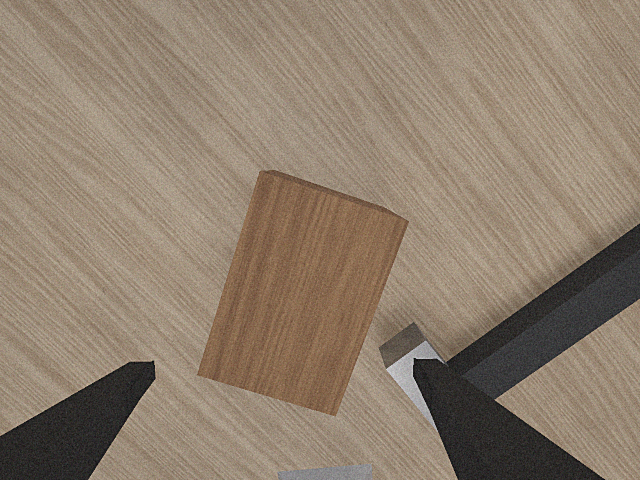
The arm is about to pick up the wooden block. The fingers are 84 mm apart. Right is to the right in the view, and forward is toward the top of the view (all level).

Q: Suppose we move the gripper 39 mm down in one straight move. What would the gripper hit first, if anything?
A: Nothing

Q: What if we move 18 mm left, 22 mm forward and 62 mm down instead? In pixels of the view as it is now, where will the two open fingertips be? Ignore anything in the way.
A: [163, 259] and [344, 258]

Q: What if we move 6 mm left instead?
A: [137, 369] and [395, 366]

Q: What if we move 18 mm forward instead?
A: [151, 317] and [415, 315]

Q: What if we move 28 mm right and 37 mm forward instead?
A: [236, 258] and [505, 256]

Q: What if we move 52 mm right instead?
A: [315, 368] and [570, 365]
